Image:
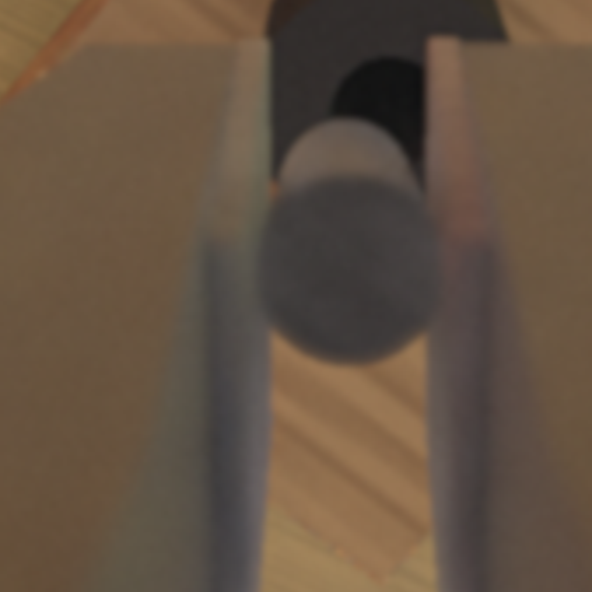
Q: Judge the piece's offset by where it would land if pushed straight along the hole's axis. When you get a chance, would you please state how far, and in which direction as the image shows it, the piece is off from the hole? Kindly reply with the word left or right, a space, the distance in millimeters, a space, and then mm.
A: left 2.5 mm
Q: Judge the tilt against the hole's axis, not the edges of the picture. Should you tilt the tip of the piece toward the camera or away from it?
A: toward
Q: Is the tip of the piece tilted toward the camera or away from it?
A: away
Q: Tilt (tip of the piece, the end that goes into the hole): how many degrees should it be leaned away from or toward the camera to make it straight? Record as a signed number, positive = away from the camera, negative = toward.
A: -14°
